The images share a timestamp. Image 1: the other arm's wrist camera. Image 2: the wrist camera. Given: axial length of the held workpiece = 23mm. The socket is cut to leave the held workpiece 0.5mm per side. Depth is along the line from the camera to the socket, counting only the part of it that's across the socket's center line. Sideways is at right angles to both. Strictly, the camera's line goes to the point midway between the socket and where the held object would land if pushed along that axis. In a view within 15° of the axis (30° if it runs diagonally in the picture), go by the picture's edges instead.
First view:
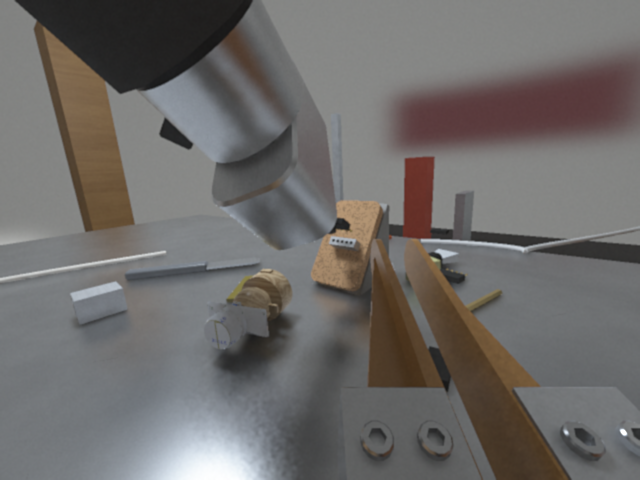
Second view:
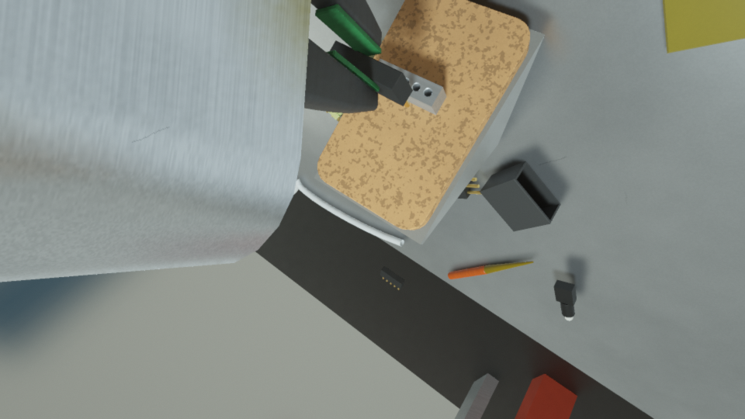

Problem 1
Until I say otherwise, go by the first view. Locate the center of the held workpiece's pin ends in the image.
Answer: (342, 230)
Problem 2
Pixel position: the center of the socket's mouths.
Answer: (342, 241)
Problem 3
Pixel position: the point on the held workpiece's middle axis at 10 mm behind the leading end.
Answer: (337, 225)
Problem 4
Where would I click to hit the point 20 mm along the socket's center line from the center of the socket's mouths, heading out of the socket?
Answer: (331, 232)
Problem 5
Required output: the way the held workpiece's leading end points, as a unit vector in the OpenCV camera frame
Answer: [0.53, 0.38, 0.76]
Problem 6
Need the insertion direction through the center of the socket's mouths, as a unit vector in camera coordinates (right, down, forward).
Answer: [0.53, 0.40, 0.75]
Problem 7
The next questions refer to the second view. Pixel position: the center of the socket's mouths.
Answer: (405, 81)
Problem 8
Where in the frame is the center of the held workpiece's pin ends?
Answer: (384, 93)
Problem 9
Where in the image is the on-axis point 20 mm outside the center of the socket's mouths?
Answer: (390, 58)
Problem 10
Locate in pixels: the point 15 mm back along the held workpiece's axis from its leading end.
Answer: (371, 75)
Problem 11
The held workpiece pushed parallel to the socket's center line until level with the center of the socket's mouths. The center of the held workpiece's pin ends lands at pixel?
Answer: (390, 100)
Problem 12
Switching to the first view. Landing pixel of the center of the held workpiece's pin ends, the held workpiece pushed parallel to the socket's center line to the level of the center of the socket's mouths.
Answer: (346, 233)
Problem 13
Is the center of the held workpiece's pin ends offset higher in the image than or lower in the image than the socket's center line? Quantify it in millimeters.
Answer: 8.4 mm higher
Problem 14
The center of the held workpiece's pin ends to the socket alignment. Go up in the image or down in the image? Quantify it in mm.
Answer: 8.4 mm down
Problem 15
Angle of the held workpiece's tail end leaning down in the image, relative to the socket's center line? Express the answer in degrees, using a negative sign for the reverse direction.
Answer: 1
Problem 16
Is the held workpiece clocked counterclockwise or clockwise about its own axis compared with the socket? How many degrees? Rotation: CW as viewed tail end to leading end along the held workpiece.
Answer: 1° clockwise
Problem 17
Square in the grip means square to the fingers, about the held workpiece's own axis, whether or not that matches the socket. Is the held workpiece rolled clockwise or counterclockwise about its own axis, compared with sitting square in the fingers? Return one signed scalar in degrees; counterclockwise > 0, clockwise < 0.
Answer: -29
